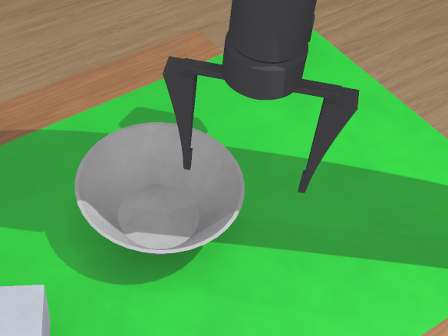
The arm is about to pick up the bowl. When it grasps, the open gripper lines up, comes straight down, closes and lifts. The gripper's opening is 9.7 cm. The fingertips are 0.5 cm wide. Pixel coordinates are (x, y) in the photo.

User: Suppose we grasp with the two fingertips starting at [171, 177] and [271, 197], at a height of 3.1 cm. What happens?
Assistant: It swings in the fingers, since they grip too far from its center of mass.
